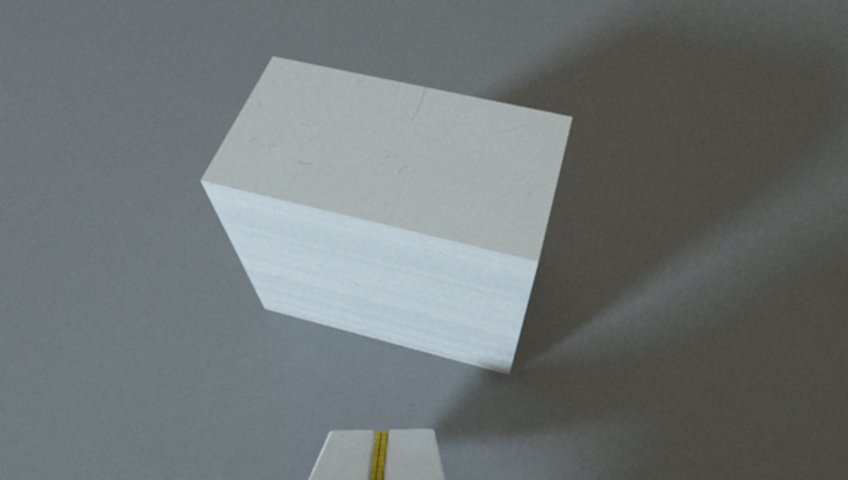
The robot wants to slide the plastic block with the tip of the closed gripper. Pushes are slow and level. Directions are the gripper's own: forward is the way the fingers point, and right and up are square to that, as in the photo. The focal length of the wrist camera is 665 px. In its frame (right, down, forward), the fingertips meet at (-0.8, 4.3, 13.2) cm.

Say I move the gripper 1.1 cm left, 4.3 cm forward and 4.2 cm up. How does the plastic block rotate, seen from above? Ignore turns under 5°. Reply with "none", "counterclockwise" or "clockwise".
clockwise

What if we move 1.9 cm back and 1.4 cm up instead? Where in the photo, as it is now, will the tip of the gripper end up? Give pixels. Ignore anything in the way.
(372, 447)

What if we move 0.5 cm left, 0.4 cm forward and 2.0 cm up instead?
(357, 356)
